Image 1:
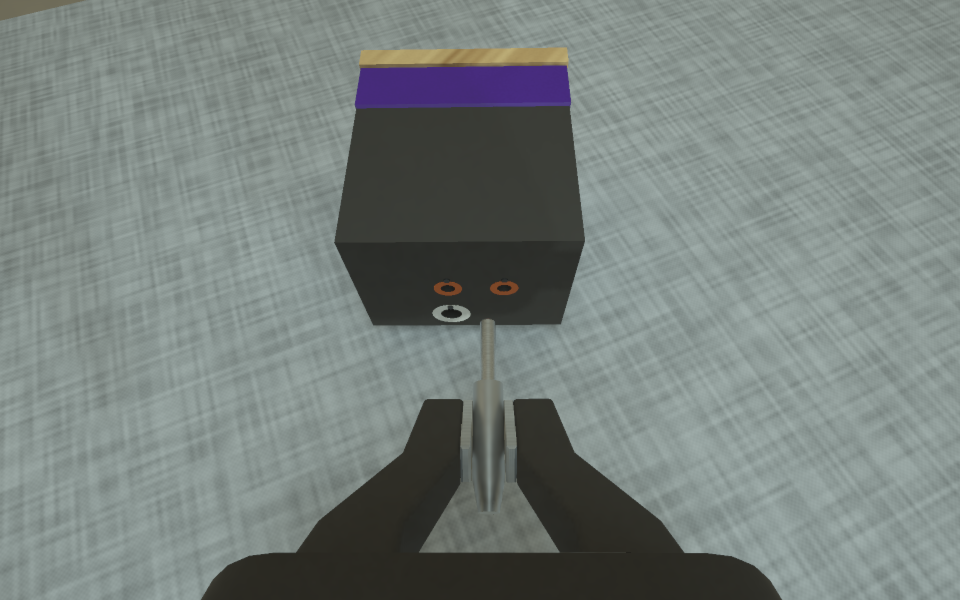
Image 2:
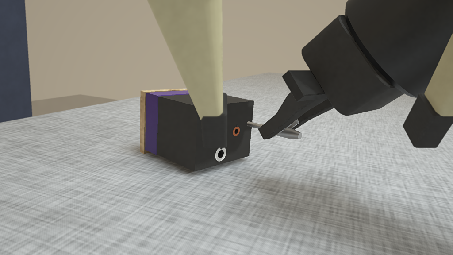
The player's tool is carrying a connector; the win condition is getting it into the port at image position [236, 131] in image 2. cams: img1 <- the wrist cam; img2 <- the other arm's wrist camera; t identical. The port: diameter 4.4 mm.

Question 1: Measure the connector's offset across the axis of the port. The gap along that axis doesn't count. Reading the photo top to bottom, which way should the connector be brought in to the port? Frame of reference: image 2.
Toward the bottom
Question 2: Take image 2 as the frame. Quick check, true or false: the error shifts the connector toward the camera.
True
